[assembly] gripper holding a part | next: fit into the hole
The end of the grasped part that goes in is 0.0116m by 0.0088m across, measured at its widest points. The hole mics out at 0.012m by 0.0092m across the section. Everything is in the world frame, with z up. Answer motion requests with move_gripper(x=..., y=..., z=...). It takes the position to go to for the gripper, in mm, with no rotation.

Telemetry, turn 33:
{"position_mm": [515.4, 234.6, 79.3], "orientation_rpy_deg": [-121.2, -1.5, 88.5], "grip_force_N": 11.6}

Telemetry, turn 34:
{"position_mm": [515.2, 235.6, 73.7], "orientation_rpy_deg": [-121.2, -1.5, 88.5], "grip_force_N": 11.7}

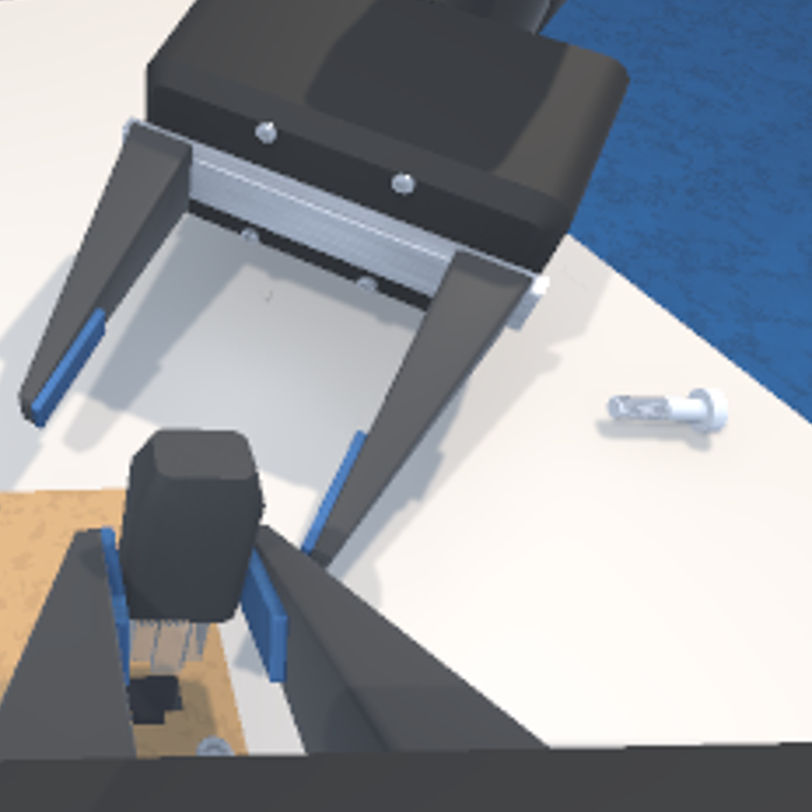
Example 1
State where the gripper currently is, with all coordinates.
[515.2, 235.6, 73.7]
